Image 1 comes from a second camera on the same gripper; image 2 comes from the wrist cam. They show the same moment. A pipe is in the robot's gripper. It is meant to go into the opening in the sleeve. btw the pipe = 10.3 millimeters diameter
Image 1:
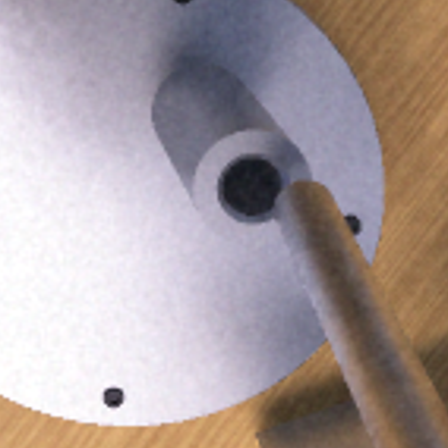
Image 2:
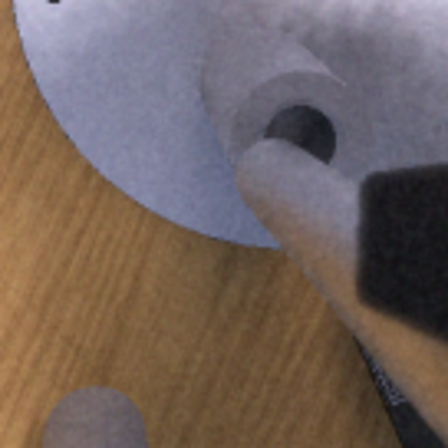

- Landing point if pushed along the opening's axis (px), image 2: (262, 156)
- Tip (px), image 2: (274, 178)
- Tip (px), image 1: (304, 208)
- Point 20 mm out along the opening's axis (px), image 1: (280, 227)
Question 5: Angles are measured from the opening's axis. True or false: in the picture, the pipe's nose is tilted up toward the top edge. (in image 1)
True
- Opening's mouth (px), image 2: (301, 143)
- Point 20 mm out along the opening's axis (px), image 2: (327, 179)
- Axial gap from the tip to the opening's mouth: 12 mm
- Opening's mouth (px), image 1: (254, 189)
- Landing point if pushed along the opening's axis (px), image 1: (287, 185)
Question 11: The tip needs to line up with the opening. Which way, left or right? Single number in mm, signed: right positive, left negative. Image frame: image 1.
-6
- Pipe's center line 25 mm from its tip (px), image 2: (307, 206)
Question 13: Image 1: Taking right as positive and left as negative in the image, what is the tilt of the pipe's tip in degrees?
2°
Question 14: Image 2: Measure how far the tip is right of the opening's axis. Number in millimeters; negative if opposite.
-6
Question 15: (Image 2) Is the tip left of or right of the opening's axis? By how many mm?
6 mm left
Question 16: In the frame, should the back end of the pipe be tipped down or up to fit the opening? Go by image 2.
down
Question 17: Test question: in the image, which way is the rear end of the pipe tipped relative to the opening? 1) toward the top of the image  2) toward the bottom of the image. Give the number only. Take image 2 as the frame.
1
